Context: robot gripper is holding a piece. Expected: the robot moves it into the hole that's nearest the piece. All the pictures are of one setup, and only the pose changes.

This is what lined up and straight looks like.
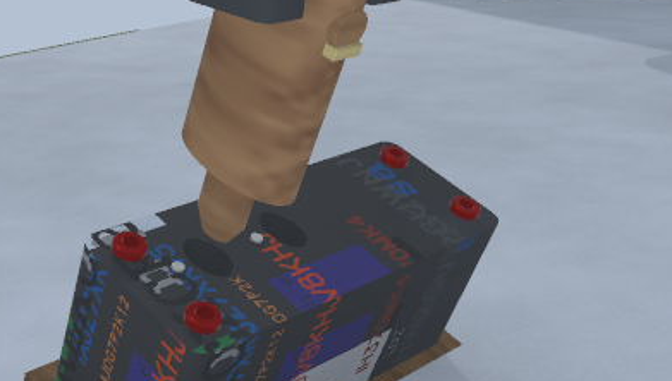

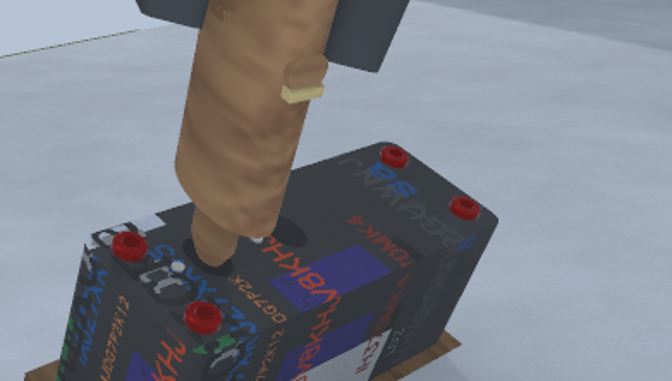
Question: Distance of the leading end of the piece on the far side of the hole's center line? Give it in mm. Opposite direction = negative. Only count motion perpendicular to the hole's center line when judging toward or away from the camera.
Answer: 0.0
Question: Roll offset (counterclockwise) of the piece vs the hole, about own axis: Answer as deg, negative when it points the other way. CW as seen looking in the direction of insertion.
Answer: -10
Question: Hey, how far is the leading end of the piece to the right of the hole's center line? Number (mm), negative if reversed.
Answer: +0.1
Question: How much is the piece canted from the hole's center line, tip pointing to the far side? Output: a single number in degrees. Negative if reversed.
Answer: +5
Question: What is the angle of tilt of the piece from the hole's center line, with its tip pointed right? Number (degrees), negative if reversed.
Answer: +3
